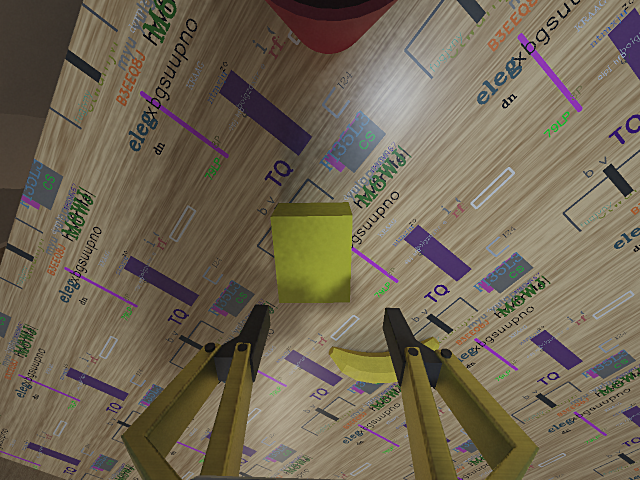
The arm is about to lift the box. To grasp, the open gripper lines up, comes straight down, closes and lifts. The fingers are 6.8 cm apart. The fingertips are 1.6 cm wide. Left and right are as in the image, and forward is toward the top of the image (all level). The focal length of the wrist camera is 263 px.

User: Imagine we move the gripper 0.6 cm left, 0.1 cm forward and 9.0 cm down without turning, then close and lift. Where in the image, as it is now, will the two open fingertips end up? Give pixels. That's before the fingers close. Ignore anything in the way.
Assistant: (282, 249) and (356, 250)

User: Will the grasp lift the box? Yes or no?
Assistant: No

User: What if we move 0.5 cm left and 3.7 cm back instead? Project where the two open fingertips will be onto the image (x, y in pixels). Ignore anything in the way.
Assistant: (266, 360) and (371, 363)

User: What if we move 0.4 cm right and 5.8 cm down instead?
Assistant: (288, 267) and (374, 269)

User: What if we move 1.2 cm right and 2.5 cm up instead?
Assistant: (283, 348) and (417, 351)

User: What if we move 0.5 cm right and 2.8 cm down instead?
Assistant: (285, 289) and (383, 291)

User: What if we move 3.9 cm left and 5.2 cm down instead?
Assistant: (232, 270) and (319, 272)

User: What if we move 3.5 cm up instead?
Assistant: (255, 365) and (398, 368)

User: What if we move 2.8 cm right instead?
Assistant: (316, 316) and (431, 318)

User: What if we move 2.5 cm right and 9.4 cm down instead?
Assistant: (315, 247) and (389, 249)
